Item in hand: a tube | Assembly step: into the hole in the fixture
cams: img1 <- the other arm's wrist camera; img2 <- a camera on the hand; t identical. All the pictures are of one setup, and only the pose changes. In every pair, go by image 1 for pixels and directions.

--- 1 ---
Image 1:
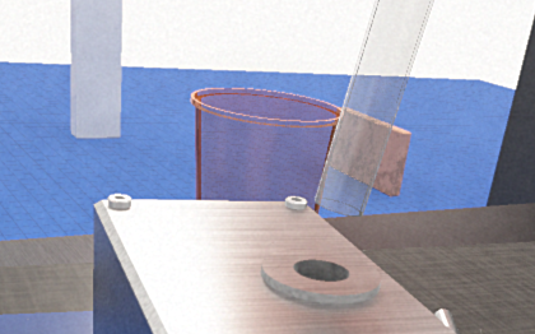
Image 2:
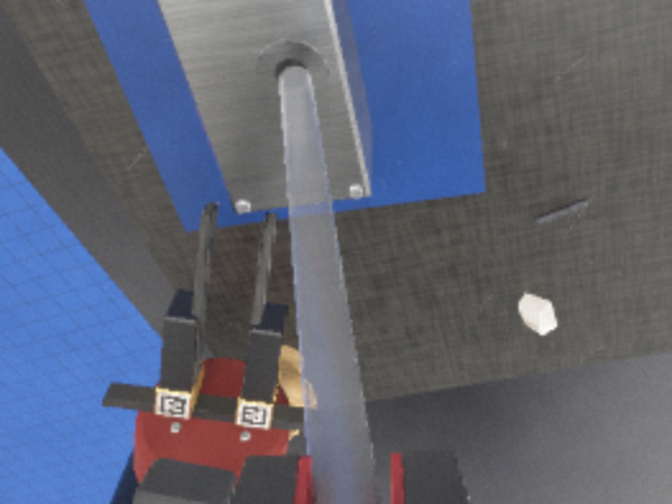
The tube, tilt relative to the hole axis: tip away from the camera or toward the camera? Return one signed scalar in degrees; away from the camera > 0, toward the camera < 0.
-3
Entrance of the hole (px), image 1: (321, 270)
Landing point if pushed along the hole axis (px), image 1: (329, 263)

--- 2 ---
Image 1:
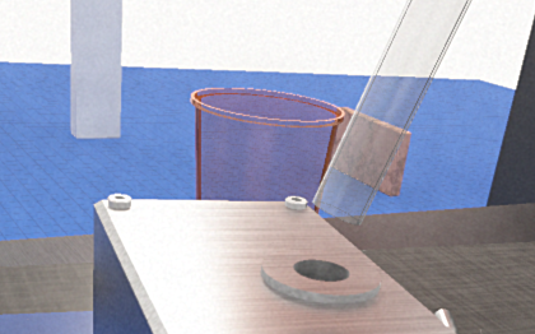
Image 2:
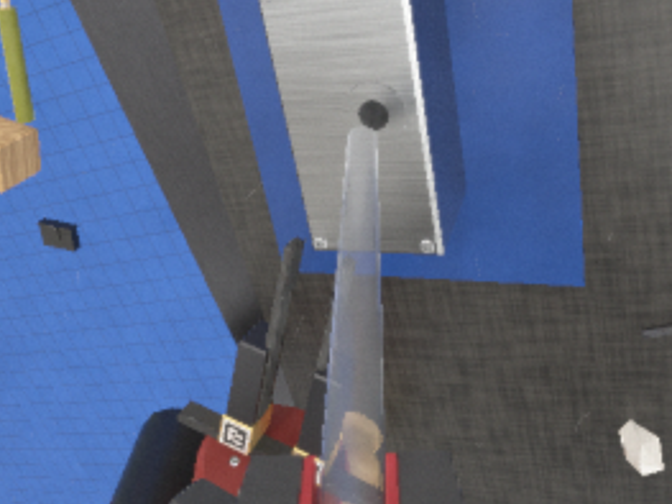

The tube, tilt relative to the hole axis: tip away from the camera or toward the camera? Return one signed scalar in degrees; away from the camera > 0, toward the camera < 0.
-6
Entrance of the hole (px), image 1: (321, 270)
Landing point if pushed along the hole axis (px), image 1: (326, 277)

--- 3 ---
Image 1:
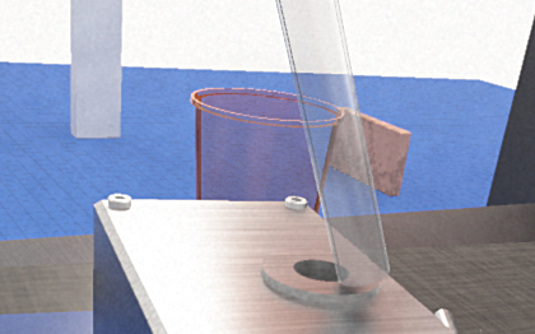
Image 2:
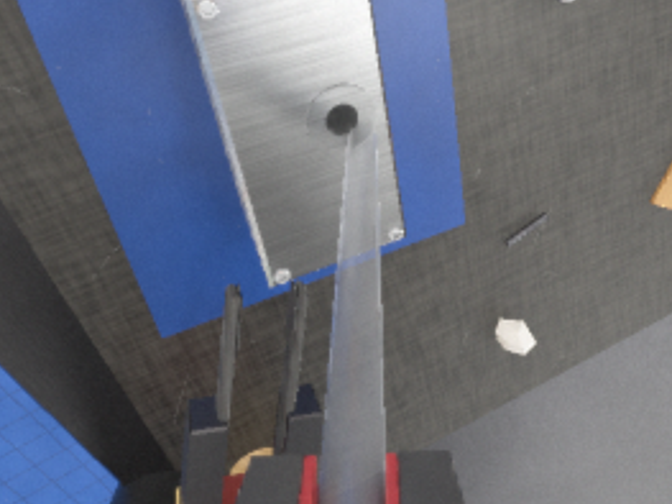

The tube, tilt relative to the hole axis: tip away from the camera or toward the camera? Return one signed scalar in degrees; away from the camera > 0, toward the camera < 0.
4
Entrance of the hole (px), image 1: (321, 270)
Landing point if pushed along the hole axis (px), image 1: (361, 286)

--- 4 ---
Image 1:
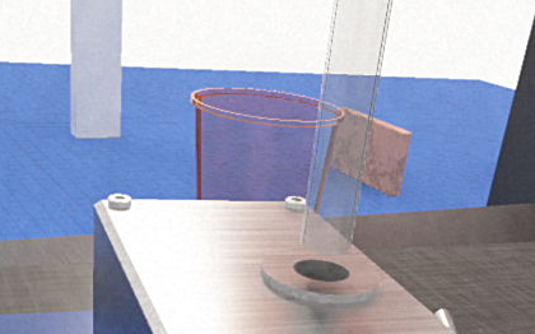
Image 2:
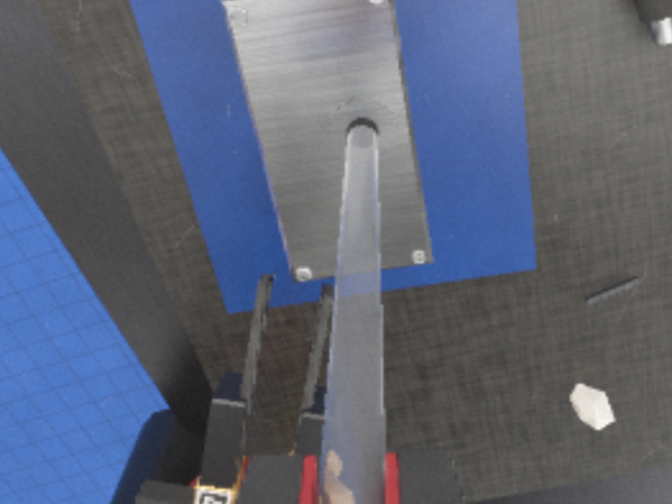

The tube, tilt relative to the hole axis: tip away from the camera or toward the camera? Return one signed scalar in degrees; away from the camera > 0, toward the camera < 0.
0
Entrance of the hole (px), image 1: (321, 270)
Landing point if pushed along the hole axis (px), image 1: (321, 270)

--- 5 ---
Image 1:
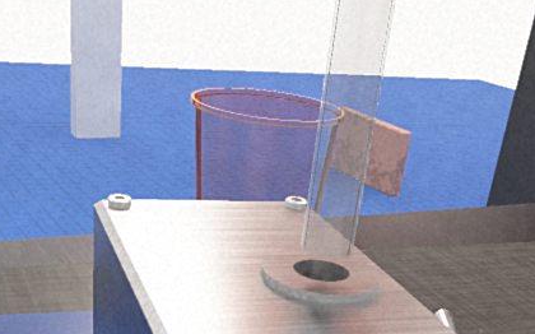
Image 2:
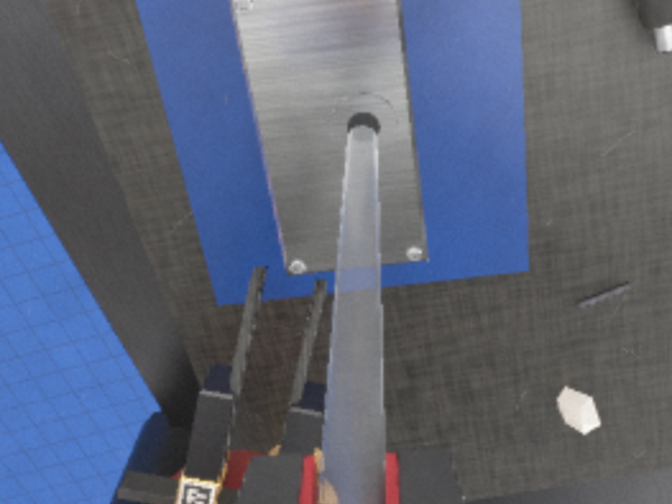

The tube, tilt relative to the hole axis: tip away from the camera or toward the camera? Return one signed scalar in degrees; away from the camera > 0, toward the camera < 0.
0
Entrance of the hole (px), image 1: (321, 270)
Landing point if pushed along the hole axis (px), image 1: (322, 274)
